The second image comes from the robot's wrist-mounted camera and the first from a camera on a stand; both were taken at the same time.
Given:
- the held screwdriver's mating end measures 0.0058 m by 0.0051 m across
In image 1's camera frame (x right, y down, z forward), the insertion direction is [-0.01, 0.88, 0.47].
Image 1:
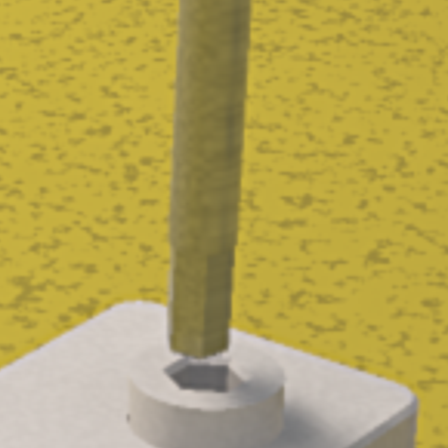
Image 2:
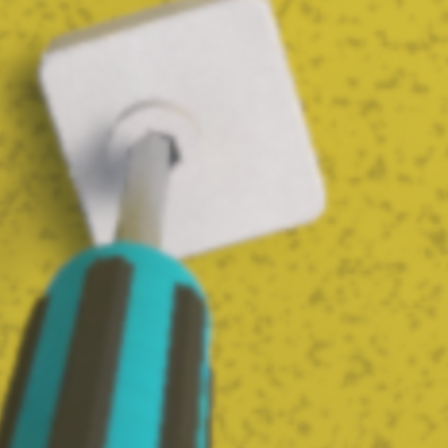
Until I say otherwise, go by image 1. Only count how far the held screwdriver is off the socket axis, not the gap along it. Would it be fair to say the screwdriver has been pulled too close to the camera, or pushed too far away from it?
pulled
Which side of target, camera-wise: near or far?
Near.
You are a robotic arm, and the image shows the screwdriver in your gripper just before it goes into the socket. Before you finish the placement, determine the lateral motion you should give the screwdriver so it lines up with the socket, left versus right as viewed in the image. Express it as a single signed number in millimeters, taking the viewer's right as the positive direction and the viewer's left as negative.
+0.9 mm
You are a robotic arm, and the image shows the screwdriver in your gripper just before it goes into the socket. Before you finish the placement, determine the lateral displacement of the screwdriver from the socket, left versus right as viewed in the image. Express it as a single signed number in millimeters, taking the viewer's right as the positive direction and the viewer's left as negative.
-0.9 mm
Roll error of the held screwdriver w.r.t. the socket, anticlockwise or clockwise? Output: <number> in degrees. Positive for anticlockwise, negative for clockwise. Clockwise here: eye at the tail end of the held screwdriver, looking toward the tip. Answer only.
-18
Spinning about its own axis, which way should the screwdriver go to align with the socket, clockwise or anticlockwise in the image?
It should go anticlockwise.
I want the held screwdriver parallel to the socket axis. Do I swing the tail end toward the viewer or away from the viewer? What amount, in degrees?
1° away
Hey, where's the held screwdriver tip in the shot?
(197, 346)
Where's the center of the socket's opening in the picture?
(207, 373)
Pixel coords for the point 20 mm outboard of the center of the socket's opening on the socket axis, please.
(216, 159)
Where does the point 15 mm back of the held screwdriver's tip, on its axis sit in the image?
(205, 186)
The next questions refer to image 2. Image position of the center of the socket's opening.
(155, 155)
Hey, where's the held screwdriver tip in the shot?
(151, 151)
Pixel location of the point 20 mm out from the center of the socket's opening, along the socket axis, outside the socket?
(151, 200)
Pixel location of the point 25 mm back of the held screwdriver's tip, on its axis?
(142, 208)
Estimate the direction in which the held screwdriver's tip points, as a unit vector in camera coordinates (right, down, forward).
[0.09, -0.33, 0.94]
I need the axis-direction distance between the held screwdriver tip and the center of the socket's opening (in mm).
3.2
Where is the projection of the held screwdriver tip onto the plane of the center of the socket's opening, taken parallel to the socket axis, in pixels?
(152, 144)
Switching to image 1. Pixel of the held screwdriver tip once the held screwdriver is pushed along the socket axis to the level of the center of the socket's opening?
(195, 379)
